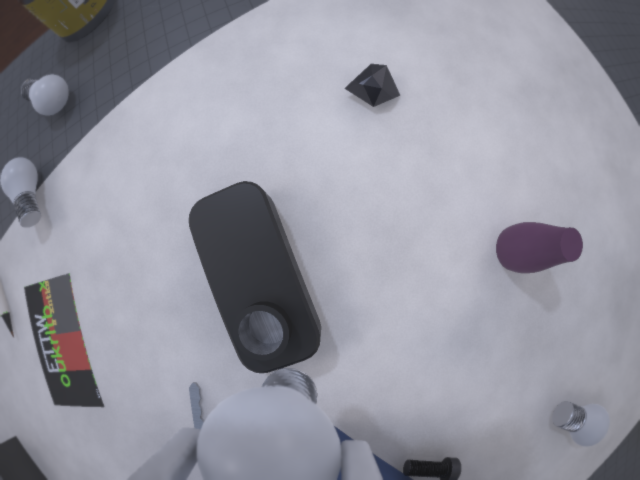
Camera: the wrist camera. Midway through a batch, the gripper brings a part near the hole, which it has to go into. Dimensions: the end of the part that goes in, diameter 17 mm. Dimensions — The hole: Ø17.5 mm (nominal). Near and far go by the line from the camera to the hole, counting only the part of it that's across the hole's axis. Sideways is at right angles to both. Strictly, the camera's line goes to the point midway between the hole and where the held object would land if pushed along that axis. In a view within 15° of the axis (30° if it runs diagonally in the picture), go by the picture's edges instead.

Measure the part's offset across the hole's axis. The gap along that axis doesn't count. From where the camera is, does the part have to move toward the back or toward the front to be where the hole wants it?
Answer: front
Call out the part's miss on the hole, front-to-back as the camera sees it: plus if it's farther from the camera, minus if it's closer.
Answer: +3.9 mm
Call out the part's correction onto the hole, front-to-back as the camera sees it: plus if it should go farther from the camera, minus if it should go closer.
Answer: -3.9 mm
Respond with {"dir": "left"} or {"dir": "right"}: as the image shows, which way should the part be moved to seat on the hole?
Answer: {"dir": "left"}
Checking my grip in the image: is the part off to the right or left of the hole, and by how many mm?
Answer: Right, 18.2 mm
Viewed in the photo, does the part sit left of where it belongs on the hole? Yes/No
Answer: No
